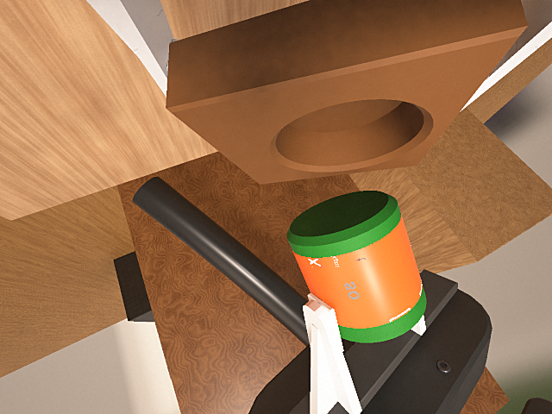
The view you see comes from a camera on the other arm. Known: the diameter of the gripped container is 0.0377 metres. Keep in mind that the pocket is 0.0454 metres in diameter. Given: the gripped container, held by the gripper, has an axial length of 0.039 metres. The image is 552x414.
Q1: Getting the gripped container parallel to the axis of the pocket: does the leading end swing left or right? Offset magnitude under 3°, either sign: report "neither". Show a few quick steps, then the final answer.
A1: Leading end at (335,211)
30 mm back along its center line: (362,284)
If it were straight, that would be at (344,305)
The difference has a component of 21.2 px right
At about 3.07 px/mm, that's 21.2 / 3.07 = 6.9 mm
Its back end leans asin(6.9 / 30) = 13° that way, so its leading end points left
Answer: Right
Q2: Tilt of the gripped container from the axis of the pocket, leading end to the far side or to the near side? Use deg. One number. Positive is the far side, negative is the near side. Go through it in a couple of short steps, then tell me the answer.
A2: If it were straight, the gripped container would be seen about 80° from end-on
It's seen about 109° from end-on
Its back end leans 109 - 80 = 29° to the far side, so its leading end points to the near side
Answer: -29
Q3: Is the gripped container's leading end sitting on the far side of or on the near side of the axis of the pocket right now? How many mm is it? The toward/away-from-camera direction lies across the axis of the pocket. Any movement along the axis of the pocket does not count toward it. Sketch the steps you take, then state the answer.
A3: Leading end at (335,211), pocket at (345,146)
Gap along the axis ≈ 20.1 mm
Pushed straight in, it lands at (331,155)
Its miss has a component of 7.0 px to the far side
Scale that way ≈ 1.16 px/mm
Offset = 7.0 / 1.16 = 6.0 mm
Answer: 6.0 mm to the far side
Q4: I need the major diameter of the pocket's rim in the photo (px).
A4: 151
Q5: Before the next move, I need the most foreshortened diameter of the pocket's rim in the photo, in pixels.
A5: 61
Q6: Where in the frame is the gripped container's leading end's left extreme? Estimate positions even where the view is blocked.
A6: (290,225)
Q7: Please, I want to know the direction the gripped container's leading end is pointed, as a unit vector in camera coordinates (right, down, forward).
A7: [-0.39, -0.89, -0.23]
